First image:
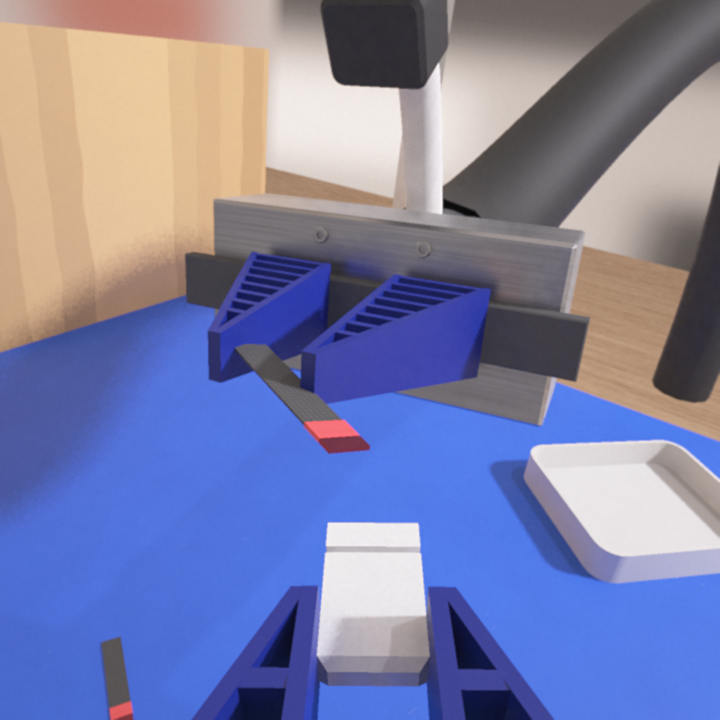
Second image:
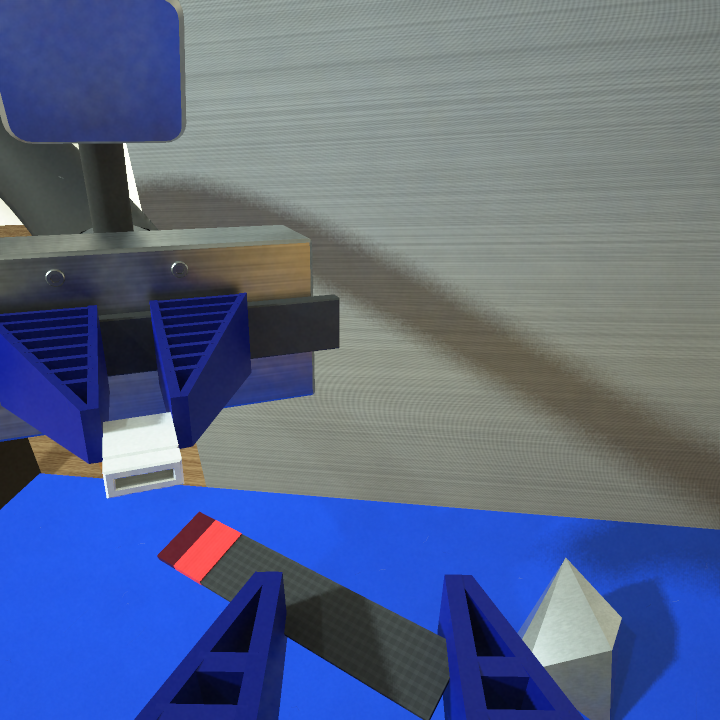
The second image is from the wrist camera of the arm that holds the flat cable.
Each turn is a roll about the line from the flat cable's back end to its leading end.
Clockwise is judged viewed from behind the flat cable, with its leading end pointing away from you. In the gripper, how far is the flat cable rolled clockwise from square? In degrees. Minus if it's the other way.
-19
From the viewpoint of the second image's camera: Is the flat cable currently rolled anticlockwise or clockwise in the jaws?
Anticlockwise
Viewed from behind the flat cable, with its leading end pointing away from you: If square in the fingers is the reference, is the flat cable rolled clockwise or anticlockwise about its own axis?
Anticlockwise
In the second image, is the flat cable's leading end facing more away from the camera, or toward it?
Away
